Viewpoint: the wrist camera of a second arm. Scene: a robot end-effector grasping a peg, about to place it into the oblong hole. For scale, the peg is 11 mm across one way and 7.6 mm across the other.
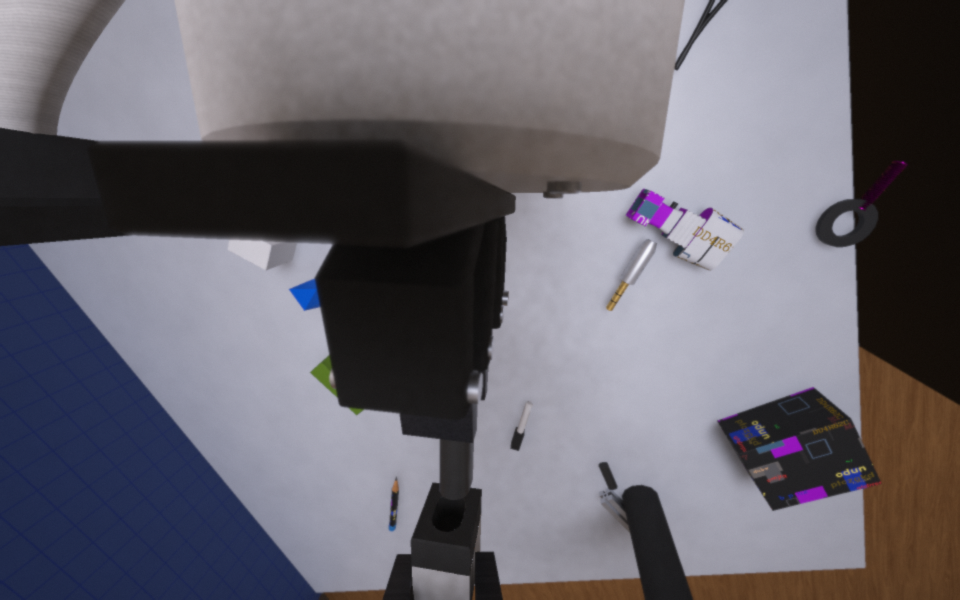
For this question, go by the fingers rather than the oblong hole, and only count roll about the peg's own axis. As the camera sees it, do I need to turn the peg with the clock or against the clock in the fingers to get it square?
against

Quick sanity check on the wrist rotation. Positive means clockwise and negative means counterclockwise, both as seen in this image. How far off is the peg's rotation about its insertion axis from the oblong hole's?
3.1°

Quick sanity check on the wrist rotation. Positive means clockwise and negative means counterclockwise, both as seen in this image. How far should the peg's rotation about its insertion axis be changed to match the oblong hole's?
-3.1°

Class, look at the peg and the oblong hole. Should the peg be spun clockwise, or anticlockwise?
anticlockwise

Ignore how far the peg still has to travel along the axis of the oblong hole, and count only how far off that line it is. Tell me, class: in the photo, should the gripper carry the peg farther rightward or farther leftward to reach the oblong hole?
It should carry it farther leftward.

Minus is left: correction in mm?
-1.9 mm

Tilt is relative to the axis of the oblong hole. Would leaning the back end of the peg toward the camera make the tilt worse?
No

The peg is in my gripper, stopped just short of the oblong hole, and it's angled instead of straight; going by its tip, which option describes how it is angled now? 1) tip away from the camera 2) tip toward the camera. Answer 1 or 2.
2

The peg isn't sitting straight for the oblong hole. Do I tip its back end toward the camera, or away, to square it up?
Toward
